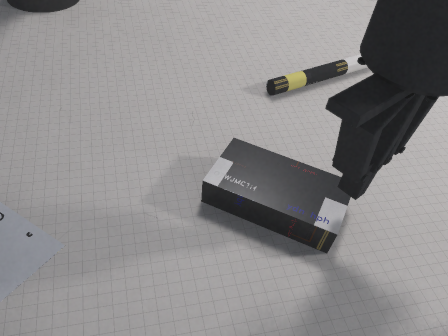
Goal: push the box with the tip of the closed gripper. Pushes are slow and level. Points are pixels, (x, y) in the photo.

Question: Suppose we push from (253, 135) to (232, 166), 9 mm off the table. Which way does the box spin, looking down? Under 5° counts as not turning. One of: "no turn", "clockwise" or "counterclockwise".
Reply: counterclockwise
